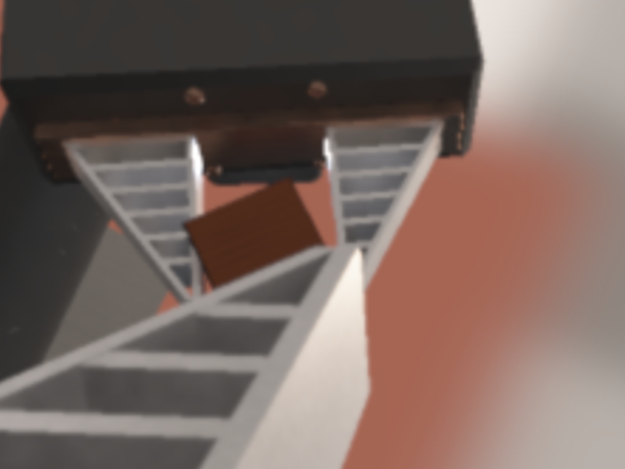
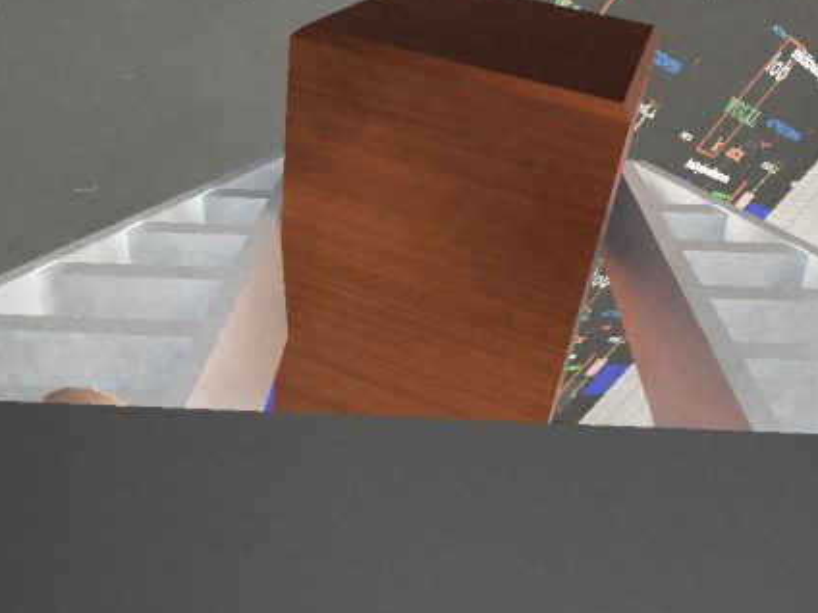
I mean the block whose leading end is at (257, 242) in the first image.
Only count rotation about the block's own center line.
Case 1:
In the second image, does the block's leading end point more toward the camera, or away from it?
Away
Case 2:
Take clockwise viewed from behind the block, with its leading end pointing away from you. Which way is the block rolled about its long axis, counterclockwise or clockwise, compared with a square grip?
Clockwise
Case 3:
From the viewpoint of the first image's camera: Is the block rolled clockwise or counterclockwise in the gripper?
Counterclockwise
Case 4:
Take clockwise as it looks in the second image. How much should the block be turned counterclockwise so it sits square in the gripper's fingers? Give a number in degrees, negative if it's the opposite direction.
19
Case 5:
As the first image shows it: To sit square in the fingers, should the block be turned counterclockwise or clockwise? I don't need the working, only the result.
Clockwise
